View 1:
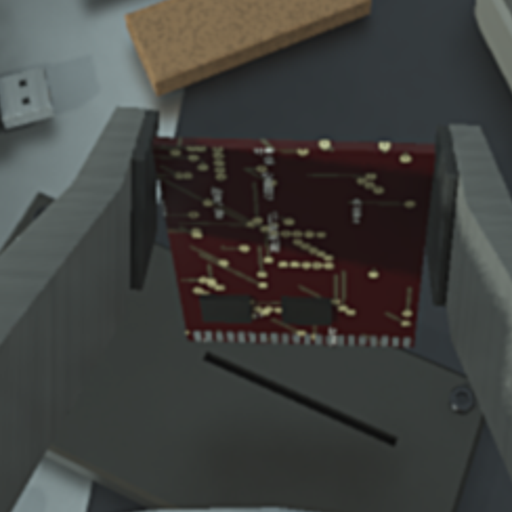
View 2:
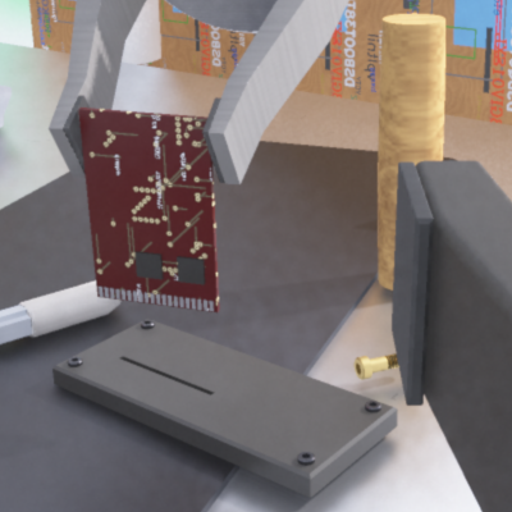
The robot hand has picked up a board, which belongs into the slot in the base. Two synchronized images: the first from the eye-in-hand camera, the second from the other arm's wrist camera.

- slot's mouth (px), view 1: (298, 397)
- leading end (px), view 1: (300, 340)
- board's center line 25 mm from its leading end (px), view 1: (298, 273)
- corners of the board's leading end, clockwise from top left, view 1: (189, 332), (412, 339), (412, 347), (188, 341)
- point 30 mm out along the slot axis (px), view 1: (297, 337)
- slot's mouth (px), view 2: (165, 374)
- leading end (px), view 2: (157, 303)
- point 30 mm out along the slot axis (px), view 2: (159, 292)
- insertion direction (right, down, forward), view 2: [0.02, 0.93, 0.36]
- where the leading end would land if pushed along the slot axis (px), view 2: (162, 376)
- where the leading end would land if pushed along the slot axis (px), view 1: (300, 392)

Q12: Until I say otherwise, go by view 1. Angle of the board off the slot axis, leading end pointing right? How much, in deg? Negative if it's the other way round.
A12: 1

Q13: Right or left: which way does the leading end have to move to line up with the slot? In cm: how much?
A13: 0.05 cm left

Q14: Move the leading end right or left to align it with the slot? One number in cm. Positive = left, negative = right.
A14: 0.05

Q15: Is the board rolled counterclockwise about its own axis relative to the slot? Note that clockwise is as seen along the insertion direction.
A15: yes

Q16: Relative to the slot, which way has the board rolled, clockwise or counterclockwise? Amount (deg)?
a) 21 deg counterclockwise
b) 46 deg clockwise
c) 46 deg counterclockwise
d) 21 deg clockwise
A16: a

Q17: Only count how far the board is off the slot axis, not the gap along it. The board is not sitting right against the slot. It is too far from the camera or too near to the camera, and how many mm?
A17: Too far from the camera, by 1.0 mm.

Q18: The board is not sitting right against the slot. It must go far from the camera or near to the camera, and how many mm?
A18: Near to the camera, by 1.0 mm.

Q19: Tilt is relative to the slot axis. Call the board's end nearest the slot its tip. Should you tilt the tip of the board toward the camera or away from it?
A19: away

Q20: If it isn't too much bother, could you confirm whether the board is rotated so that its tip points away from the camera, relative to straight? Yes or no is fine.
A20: No
